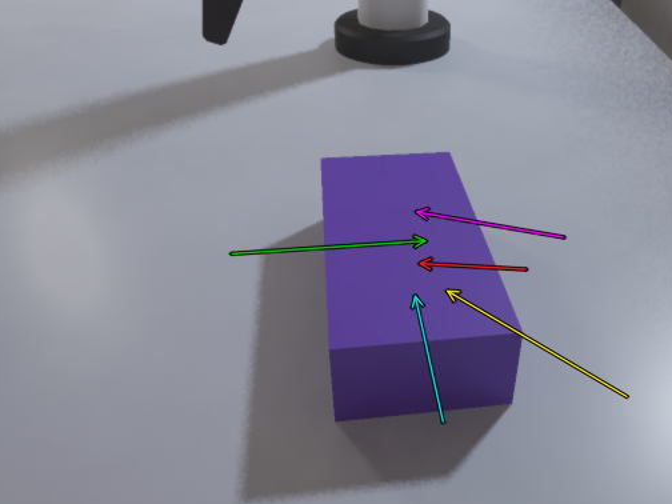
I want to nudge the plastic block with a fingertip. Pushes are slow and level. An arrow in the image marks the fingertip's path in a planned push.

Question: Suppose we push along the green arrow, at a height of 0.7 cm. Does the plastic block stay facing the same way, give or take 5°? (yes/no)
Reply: no
